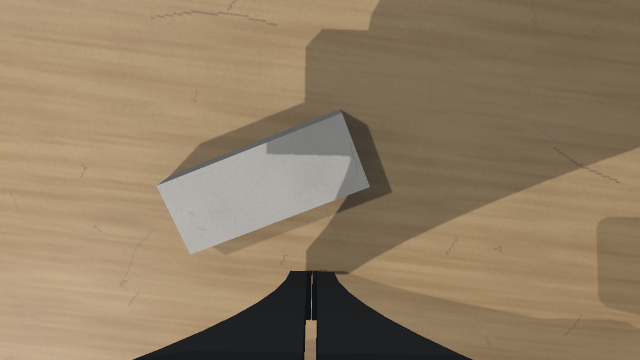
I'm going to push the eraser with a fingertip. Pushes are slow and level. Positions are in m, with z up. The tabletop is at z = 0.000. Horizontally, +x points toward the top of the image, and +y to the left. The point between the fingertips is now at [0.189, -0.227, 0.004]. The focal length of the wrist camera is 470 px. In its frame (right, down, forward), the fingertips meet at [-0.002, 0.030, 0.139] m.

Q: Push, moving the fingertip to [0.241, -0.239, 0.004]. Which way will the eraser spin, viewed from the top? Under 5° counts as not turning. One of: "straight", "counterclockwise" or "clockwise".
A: counterclockwise

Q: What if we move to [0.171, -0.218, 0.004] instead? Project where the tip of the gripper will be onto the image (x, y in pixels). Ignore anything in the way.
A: [281, 337]
